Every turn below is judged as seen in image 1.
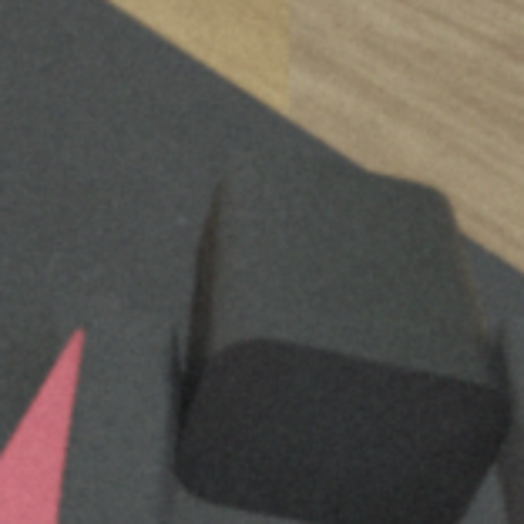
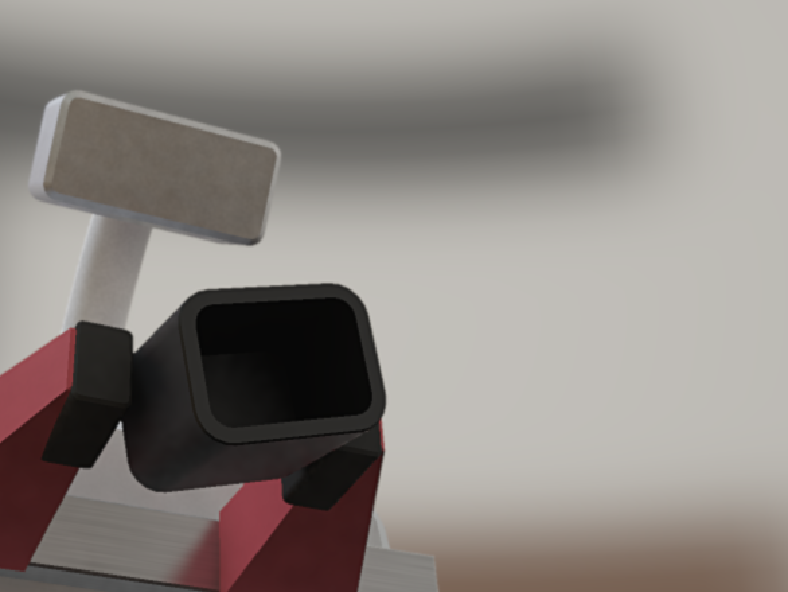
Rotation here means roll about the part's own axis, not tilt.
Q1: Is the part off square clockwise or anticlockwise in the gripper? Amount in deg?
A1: 16 degrees clockwise
